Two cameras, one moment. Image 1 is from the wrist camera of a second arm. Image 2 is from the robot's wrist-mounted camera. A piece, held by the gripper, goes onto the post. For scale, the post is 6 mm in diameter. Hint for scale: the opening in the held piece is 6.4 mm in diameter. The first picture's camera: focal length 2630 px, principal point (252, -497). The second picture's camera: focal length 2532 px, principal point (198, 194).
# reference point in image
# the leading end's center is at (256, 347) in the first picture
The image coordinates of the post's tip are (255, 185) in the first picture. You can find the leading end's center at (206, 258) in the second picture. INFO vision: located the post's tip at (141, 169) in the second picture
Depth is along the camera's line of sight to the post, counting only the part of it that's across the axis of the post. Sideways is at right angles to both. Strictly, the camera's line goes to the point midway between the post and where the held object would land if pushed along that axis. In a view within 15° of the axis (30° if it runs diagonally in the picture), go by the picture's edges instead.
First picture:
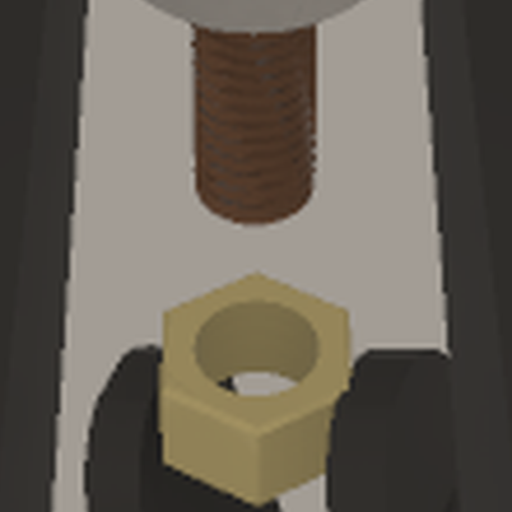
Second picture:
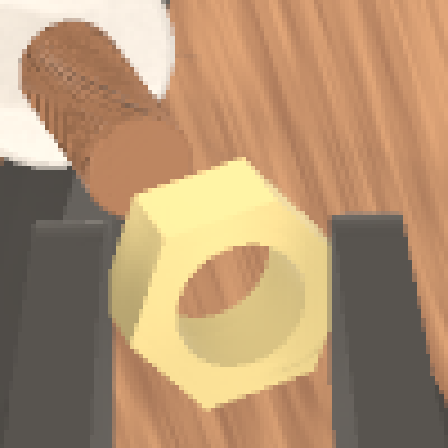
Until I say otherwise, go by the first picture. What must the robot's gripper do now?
It's lined up and straight, so push it straight on.

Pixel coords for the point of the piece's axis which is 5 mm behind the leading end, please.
(257, 418)

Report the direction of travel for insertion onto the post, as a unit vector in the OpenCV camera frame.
[0.00, -0.88, -0.47]

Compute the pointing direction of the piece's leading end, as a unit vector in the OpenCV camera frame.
[0.00, -0.88, -0.47]

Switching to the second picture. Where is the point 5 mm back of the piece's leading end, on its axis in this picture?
(240, 305)

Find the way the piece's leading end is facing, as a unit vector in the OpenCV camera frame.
[-0.31, -0.42, 0.85]

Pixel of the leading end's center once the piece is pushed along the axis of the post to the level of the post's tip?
(141, 166)

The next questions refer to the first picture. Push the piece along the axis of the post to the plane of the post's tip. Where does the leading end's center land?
(256, 183)
